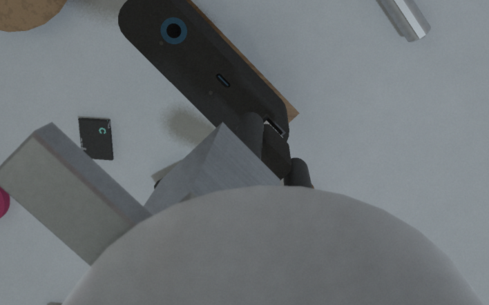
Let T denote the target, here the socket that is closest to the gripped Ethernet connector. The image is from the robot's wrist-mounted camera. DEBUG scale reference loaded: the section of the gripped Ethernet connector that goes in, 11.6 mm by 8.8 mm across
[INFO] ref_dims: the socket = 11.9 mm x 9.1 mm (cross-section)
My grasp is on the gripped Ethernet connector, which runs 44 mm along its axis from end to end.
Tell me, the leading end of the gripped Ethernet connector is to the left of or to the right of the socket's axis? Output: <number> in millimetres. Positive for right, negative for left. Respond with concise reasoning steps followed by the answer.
Leading end at (269, 133), socket at (270, 128)
Gap along the axis ≈ 8.1 mm
Pushed straight in, it lands at (269, 129)
Its miss has a component of 0.1 px left
Scale that way ≈ 2.01 px/mm
Offset = 0.1 / 2.01 = 0.0 mm
=> 0.0
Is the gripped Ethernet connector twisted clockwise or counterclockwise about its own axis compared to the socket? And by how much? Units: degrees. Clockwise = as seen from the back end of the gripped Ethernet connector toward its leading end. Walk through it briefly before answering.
Across its leading end, its midline runs from (263, 139) to (276, 127)
Matched to the socket, that would run from (263, 139) to (276, 127)
So it's rolled about 0°
=> 0°
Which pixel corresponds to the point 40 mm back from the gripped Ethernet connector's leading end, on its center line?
(269, 160)
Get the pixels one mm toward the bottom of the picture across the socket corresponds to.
1.9
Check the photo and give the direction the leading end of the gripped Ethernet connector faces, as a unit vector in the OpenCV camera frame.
[-0.01, -0.21, 0.98]
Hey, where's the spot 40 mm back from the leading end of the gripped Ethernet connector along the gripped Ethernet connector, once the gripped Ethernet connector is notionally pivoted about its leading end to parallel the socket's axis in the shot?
(269, 160)
